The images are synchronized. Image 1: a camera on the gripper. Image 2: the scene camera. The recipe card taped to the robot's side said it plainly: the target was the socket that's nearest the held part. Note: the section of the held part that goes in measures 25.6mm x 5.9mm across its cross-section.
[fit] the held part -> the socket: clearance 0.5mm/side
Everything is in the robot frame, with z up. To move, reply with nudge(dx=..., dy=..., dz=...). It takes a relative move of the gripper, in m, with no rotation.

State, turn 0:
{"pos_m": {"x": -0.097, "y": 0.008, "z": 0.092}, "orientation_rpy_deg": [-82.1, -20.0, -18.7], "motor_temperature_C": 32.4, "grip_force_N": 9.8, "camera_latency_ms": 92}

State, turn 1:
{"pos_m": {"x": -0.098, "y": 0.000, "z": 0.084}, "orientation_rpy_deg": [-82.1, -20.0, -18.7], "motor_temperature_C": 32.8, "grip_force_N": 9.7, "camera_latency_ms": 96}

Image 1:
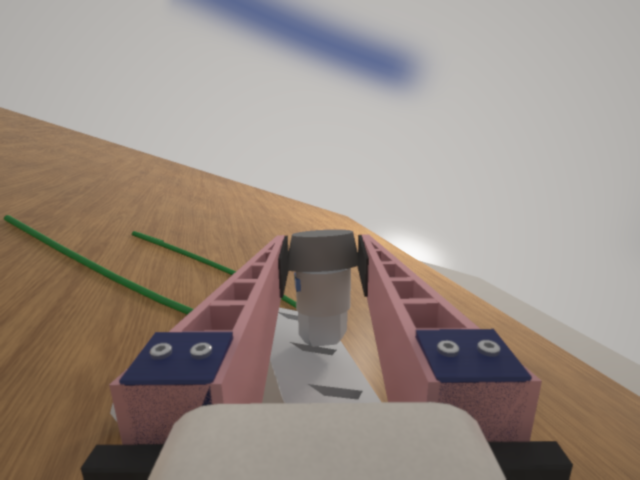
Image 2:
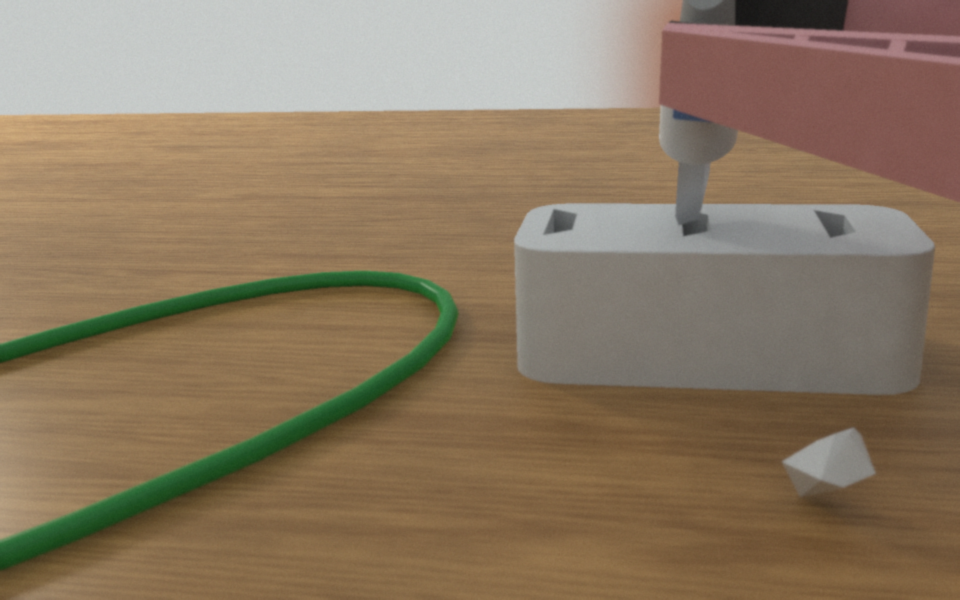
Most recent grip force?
9.7 N
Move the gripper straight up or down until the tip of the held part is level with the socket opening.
nudge(dx=0.000, dy=0.000, dz=-0.004)
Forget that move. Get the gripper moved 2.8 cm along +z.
nudge(dx=0.000, dy=0.000, dz=0.028)
